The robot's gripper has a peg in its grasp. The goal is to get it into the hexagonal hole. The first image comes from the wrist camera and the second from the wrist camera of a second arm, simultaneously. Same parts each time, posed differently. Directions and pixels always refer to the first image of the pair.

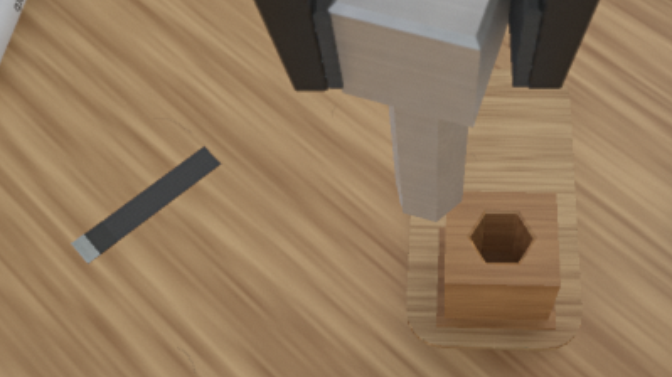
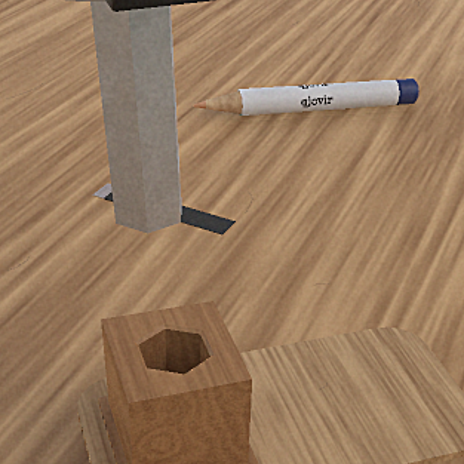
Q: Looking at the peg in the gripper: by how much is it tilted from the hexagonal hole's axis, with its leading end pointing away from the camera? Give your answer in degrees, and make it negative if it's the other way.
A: 2
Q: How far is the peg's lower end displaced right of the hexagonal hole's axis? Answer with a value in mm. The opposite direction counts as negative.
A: -16.6
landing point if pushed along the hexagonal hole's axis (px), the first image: [430, 236]

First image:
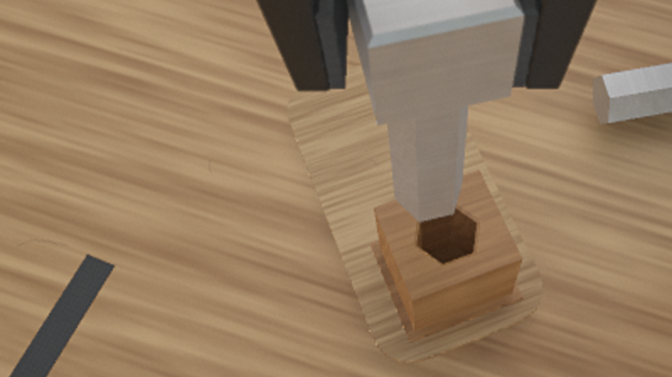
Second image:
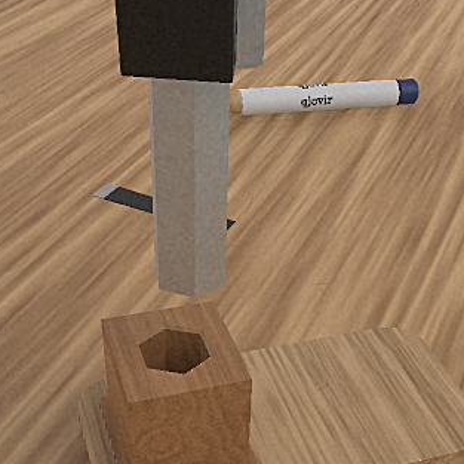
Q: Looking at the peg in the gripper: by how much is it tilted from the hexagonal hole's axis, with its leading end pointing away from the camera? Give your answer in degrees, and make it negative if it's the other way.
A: 0
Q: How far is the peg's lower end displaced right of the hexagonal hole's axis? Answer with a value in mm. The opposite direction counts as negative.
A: -4.1
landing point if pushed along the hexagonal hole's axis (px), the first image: [428, 221]

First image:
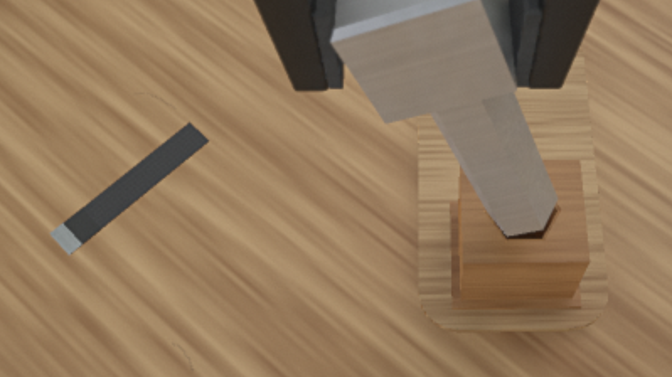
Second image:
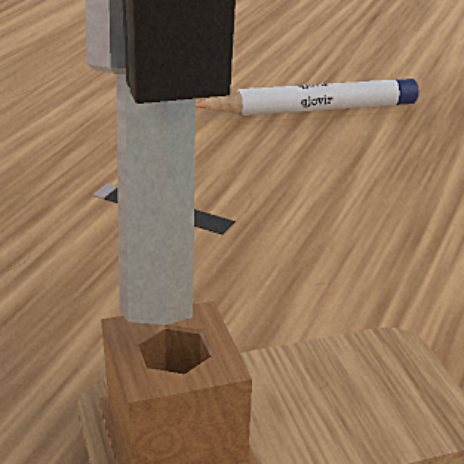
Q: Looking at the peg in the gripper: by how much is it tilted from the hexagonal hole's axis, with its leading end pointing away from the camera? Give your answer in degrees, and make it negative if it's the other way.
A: -2
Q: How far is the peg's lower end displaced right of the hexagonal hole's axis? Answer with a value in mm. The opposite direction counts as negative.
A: -0.3
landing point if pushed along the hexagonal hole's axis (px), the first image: [518, 223]

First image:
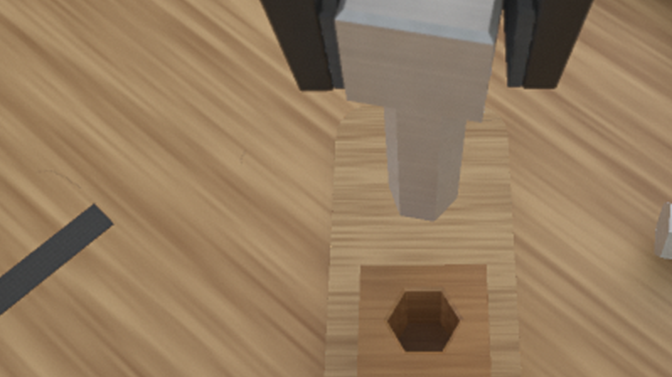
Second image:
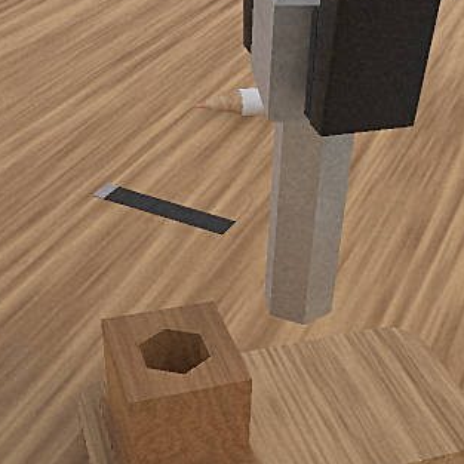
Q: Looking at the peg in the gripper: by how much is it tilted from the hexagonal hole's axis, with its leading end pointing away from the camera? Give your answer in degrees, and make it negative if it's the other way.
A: 0
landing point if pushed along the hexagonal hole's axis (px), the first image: [423, 205]

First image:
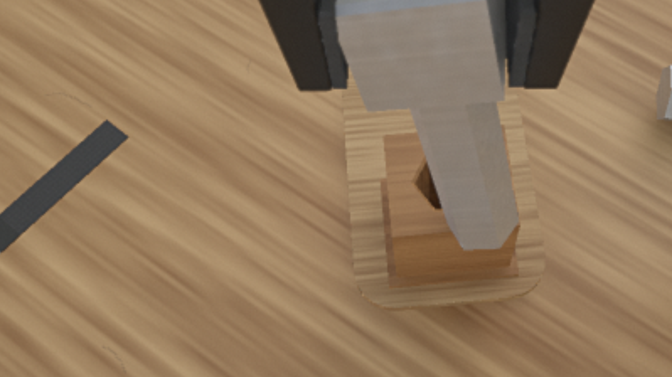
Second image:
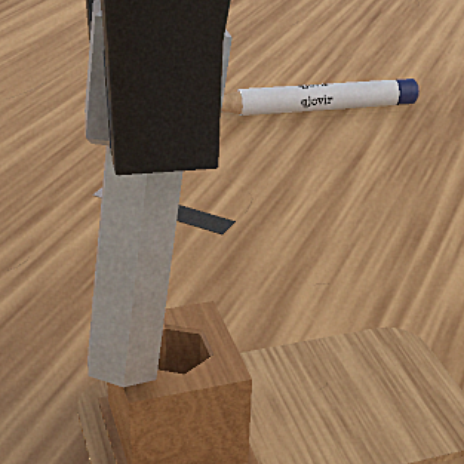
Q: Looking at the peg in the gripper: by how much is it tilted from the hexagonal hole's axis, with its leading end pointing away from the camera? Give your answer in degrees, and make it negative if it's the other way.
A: -9
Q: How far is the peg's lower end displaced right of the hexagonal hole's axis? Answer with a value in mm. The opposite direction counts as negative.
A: 7.6
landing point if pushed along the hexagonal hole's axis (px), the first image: [482, 226]
